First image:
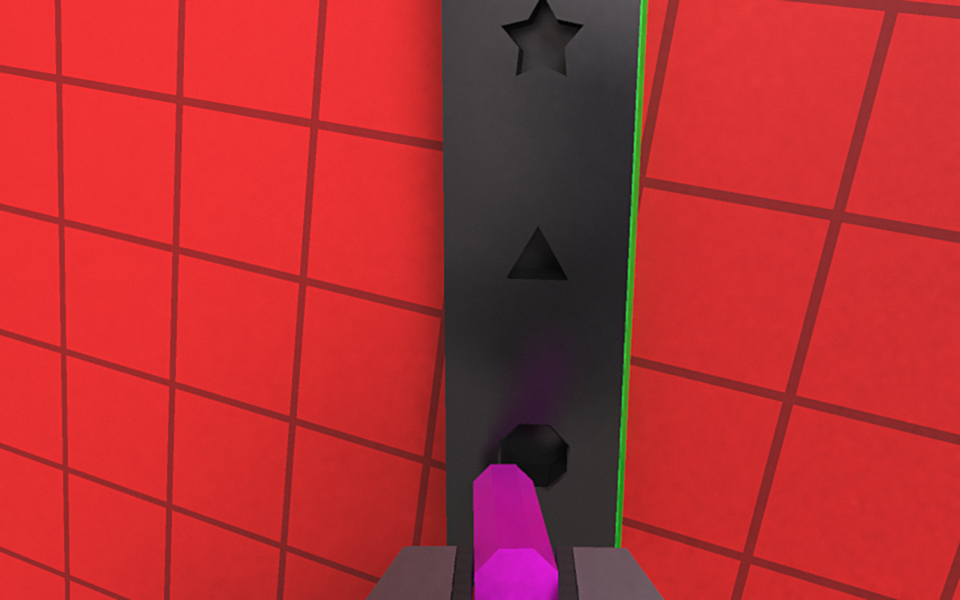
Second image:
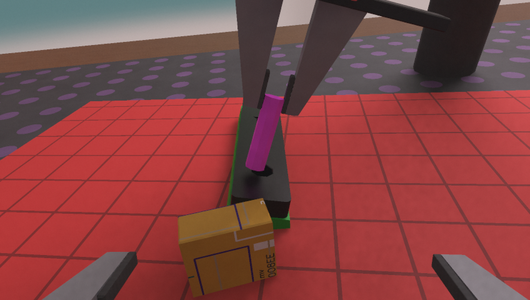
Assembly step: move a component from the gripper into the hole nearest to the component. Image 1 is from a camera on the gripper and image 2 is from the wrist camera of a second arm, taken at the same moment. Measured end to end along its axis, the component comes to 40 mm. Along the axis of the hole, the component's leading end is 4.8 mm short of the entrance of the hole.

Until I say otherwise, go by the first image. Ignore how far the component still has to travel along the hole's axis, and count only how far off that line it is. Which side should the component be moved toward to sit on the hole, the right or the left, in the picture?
right

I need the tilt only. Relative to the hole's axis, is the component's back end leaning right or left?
right

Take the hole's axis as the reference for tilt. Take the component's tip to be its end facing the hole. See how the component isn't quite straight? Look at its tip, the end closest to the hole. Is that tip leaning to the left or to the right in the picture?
Left

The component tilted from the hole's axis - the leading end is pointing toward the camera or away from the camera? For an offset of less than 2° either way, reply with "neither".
away

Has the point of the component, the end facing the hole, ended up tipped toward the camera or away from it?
Away from it

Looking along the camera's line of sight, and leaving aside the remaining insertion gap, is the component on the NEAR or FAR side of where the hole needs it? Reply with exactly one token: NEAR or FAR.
FAR

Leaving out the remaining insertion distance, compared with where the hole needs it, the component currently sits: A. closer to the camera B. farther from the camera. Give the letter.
B
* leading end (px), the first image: (503, 493)
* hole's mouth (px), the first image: (533, 457)
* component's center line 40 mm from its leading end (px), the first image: (516, 588)
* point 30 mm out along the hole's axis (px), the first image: (518, 549)
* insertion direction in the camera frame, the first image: [0.14, -0.24, 0.96]
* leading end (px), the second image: (254, 167)
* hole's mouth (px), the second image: (262, 170)
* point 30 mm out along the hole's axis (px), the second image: (269, 123)
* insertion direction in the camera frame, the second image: [-0.13, 0.86, 0.49]
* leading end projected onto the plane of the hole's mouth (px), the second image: (253, 174)
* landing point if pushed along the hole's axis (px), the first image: (505, 481)

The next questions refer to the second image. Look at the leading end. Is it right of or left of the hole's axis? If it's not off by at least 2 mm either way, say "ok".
left

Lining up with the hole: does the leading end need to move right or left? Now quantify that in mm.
right, 4.5 mm
